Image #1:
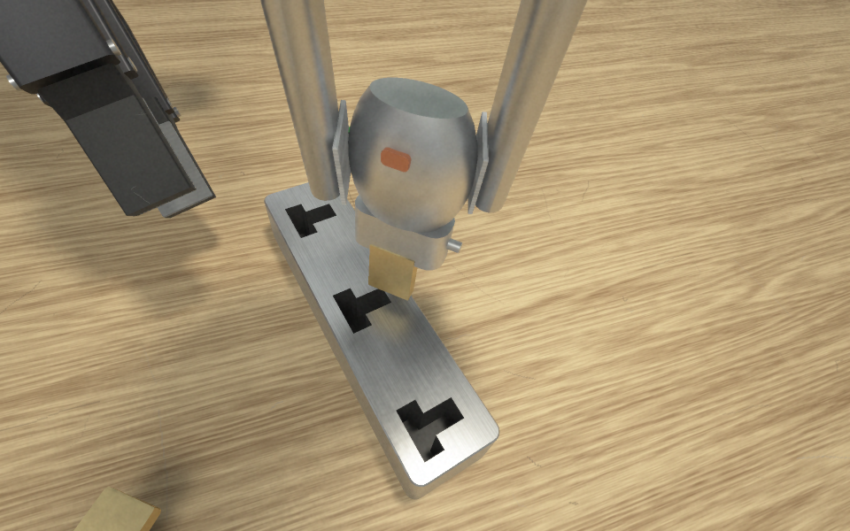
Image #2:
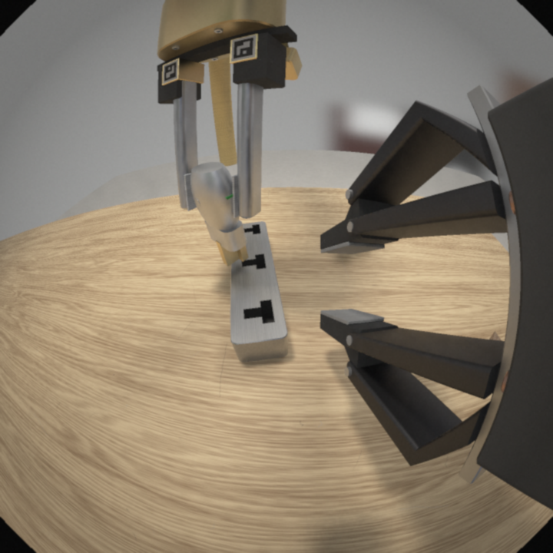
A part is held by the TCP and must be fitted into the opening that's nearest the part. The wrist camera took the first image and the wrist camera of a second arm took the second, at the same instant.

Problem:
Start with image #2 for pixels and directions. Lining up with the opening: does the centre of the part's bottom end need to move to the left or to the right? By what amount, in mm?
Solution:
15.9 mm right
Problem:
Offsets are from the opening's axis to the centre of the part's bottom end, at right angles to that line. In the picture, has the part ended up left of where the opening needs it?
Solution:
Yes
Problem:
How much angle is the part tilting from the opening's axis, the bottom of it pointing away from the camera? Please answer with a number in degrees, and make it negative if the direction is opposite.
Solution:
3
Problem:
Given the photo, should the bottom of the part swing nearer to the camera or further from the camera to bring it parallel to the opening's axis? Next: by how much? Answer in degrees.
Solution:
3° nearer
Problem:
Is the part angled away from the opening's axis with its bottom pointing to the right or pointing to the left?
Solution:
Right
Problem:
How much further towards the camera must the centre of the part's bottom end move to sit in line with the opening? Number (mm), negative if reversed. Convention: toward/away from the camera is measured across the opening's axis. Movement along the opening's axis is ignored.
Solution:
0.0
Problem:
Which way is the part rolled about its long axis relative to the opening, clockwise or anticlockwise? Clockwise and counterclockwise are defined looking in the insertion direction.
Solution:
Anticlockwise
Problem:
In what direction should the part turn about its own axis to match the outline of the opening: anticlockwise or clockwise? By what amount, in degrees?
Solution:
37° clockwise
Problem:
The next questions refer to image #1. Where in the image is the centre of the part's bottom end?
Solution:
(396, 278)
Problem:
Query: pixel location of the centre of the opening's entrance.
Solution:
(365, 304)
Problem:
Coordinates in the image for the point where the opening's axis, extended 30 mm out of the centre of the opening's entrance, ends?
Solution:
(363, 261)
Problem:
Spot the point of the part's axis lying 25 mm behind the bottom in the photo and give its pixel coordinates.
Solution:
(401, 237)
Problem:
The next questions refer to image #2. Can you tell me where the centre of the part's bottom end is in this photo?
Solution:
(234, 259)
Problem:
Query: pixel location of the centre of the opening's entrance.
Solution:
(253, 262)
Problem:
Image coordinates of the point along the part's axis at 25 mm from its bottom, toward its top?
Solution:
(226, 235)
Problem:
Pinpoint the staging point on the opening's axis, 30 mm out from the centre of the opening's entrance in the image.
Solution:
(249, 232)
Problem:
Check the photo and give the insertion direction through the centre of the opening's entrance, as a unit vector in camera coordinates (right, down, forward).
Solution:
[0.05, 0.74, 0.68]
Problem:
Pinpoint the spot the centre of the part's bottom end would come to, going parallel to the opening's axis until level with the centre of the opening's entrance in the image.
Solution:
(235, 265)
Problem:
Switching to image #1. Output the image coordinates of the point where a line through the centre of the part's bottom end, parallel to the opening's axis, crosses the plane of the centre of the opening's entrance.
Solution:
(396, 287)
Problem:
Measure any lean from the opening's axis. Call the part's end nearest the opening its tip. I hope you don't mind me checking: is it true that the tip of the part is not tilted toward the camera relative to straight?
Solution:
No
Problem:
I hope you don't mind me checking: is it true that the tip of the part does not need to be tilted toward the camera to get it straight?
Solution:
Yes
